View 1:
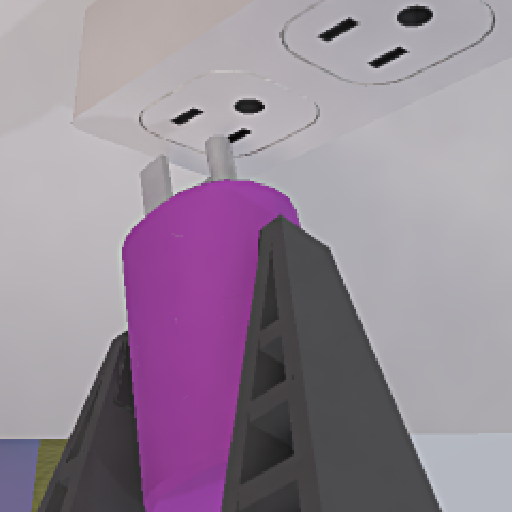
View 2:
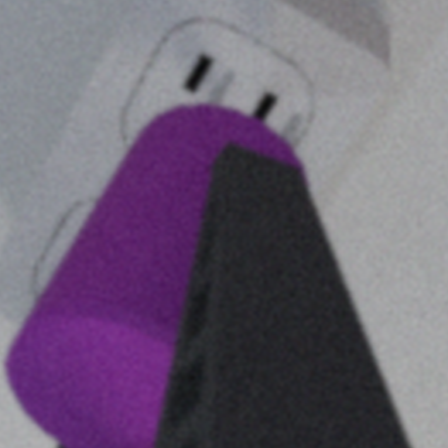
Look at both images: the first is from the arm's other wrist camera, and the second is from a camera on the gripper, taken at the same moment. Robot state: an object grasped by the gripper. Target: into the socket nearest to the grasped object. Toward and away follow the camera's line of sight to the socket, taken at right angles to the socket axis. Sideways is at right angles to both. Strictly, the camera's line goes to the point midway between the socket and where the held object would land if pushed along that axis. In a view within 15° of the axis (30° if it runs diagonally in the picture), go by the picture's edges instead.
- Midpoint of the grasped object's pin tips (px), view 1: (196, 158)
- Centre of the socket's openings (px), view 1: (228, 117)
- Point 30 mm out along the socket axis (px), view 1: (226, 267)
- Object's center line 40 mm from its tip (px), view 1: (230, 356)
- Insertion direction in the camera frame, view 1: [-0.02, -0.85, 0.53]
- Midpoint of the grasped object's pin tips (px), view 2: (242, 125)
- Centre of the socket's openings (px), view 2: (216, 116)
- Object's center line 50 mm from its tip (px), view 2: (138, 344)
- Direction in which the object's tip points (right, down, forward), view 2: [0.24, -0.44, 0.86]
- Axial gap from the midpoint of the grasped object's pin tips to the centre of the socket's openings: 8.5 mm
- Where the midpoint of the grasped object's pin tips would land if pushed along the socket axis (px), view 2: (249, 107)
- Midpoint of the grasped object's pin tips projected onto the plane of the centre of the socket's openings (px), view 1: (197, 119)

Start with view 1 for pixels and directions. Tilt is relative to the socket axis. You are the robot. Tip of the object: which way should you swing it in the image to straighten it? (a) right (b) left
a

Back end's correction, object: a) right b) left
b

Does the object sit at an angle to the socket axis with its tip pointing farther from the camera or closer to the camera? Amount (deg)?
Farther, 13°

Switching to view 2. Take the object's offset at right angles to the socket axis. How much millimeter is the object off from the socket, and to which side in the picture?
4.6 mm to the right

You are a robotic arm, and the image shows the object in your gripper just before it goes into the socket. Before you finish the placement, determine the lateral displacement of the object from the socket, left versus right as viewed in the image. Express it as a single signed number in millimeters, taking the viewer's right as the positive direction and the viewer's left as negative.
+4.6 mm

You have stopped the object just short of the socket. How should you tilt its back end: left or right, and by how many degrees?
Right, 2°

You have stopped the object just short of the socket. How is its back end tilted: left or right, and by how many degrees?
Left, 2°

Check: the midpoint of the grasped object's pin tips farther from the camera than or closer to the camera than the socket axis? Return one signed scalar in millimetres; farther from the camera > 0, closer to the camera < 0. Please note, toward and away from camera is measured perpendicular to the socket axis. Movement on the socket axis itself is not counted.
-4.0

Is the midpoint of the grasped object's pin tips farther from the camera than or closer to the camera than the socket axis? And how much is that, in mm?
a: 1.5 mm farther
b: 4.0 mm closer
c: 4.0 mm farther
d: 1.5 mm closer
b
